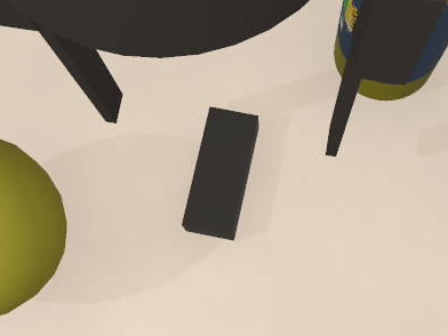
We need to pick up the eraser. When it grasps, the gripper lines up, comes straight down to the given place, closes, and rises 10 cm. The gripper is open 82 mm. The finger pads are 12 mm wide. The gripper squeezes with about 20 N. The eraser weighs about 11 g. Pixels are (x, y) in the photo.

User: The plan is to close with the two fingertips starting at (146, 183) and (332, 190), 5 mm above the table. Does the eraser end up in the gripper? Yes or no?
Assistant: Yes
